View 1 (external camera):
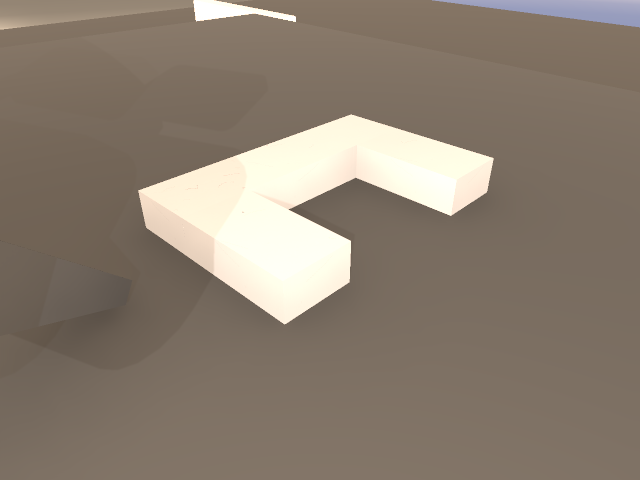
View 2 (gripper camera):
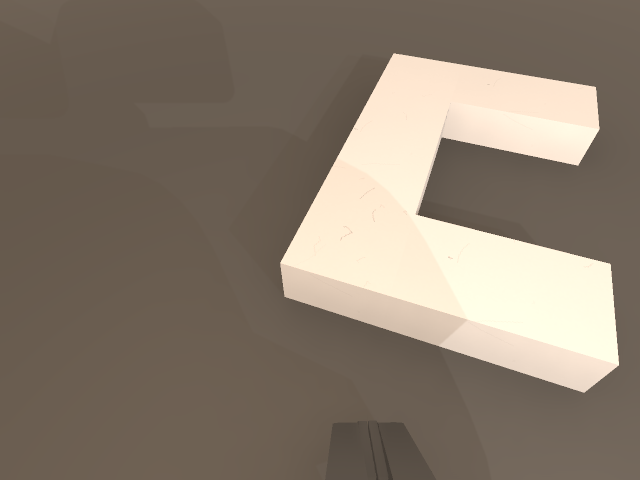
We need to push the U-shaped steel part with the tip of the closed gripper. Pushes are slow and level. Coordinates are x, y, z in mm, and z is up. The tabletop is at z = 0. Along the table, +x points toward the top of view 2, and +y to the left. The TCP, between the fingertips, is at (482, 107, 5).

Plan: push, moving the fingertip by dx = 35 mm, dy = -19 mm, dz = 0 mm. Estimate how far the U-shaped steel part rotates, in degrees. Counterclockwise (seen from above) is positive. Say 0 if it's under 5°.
0

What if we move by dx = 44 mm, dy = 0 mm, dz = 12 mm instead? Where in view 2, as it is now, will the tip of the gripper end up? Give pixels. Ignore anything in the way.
(358, 245)
